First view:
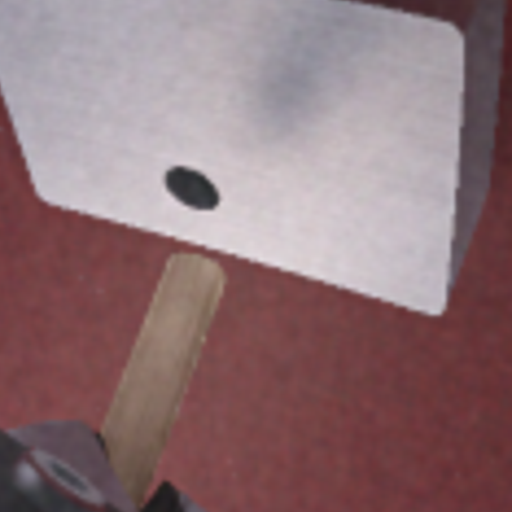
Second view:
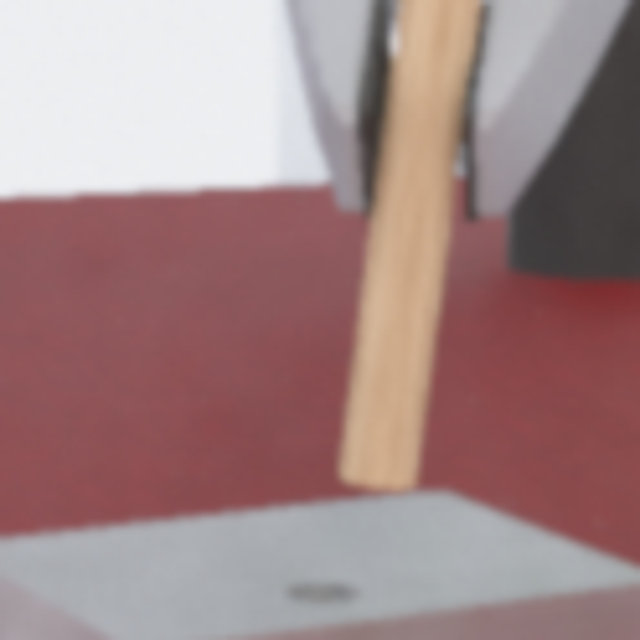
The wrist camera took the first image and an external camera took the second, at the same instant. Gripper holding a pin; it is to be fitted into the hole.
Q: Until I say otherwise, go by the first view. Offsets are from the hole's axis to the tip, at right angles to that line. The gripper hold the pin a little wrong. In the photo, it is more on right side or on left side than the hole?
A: Right side

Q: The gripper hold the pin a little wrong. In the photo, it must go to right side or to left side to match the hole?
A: Left side

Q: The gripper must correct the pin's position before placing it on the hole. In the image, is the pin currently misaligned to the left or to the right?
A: To the right

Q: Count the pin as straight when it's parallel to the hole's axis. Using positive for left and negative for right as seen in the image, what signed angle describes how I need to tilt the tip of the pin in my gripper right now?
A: -7°

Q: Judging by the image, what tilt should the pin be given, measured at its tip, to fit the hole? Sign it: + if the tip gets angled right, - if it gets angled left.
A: 7°

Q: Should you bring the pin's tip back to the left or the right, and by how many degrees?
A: The right, 7°
